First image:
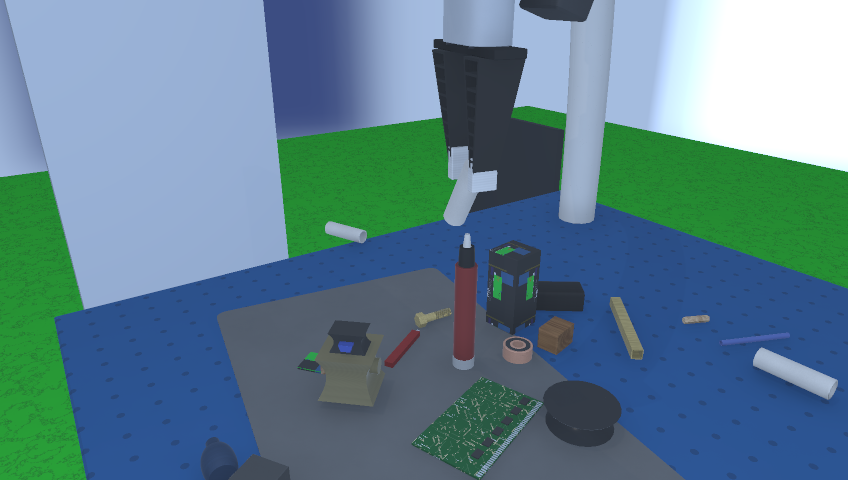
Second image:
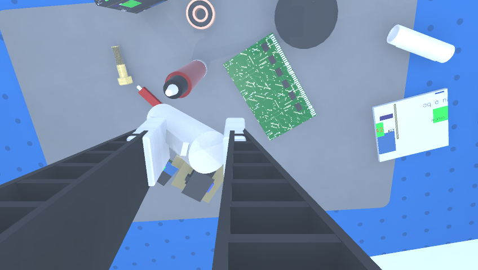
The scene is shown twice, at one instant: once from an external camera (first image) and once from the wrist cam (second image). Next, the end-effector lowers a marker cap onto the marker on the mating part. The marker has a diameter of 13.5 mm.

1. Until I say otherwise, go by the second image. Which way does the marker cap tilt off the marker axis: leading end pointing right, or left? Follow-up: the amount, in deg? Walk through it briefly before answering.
Leading end at (162, 119)
50 mm back along its center line: (201, 146)
If it were straight, that would be at (127, 157)
The difference has a component of 69.1 px right
At about 2.56 px/mm, that's 69.1 / 2.56 = 27.0 mm
Its rear end leans asin(27.0 / 50) = 33° that way, so its leading end points left
So: Left, 33°

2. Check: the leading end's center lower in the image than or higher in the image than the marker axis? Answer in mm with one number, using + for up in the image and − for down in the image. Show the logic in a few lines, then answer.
Leading end at (162, 119), marker at (168, 92)
Gap along the axis ≈ 15.3 mm
Pushed straight on, it lands at (169, 111)
Its miss has a component of 18.8 px down in the image
Scale that way ≈ 1.65 px/mm
Offset = 18.8 / 1.65 = 11.4 mm
So: -11.4

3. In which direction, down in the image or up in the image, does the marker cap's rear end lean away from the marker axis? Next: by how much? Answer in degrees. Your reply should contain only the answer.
Up, 1°

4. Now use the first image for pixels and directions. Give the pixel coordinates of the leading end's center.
(454, 217)

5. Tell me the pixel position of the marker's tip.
(467, 234)

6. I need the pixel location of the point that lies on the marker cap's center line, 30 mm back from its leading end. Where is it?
(465, 192)

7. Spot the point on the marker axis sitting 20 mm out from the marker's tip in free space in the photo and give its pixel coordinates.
(468, 210)

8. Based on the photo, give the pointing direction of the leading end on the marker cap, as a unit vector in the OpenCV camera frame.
[-0.22, 0.58, 0.78]

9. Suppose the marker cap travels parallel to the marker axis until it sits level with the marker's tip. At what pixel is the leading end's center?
(453, 235)
